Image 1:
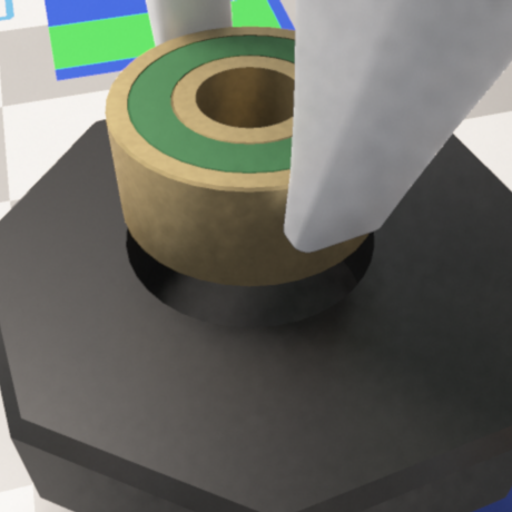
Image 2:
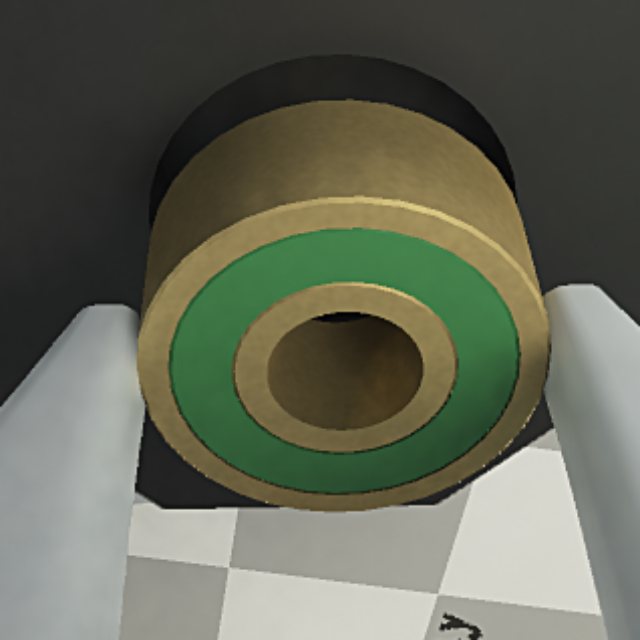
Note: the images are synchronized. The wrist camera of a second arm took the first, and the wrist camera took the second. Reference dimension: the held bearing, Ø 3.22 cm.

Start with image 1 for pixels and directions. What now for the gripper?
It's lined up and straight, so guide it straight in.
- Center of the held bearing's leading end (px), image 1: [250, 192]
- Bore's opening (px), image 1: [250, 231]
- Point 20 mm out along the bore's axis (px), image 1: [249, 101]
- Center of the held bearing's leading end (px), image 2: [337, 267]
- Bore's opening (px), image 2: [334, 222]
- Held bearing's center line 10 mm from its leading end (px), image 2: [343, 341]
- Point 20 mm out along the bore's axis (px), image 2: [344, 367]
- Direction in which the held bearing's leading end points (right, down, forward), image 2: [-0.05, -0.65, 0.75]
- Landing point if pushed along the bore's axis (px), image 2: [334, 222]
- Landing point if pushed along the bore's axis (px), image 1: [250, 231]
